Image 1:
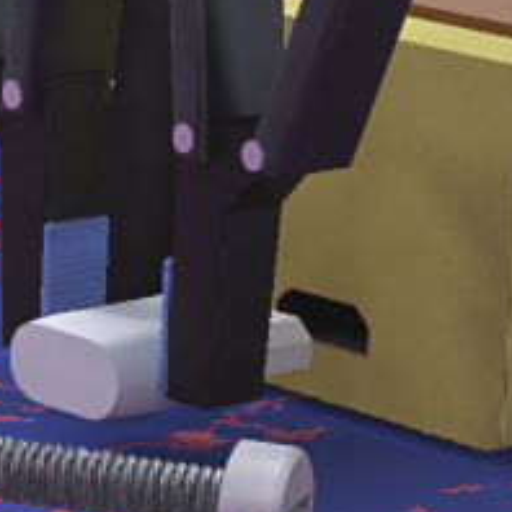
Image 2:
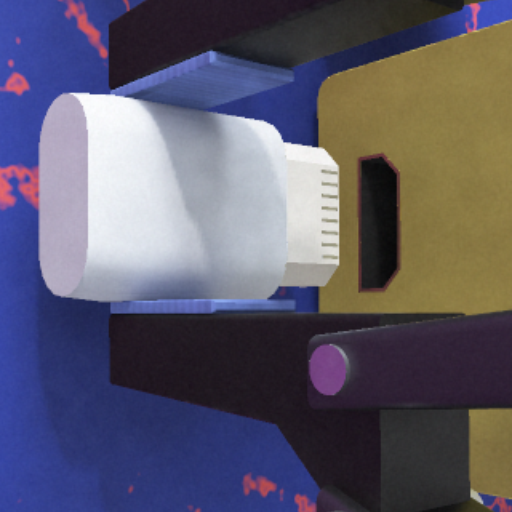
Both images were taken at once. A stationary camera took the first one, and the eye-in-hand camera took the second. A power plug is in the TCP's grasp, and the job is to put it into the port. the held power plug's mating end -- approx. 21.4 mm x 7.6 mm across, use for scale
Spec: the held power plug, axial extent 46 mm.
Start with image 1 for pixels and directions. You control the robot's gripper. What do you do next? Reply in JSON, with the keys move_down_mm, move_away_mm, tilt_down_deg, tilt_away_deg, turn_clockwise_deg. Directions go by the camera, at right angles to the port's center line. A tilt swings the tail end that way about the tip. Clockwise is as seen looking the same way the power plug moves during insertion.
{"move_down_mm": 0.0, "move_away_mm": 0.0, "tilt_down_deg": 0, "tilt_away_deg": 0, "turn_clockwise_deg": 0}
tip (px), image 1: [266, 330]
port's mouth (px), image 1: [321, 318]
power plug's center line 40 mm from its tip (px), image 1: [89, 365]
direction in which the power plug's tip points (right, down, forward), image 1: [0.73, -0.15, 0.66]
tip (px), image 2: [322, 217]
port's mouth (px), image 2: [378, 222]
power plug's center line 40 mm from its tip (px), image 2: [101, 198]
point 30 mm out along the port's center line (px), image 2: [239, 210]
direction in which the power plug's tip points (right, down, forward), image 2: [0.81, 0.01, 0.59]
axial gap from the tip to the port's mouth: 13 mm
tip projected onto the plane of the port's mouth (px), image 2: [378, 222]
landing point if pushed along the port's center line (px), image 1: [321, 319]
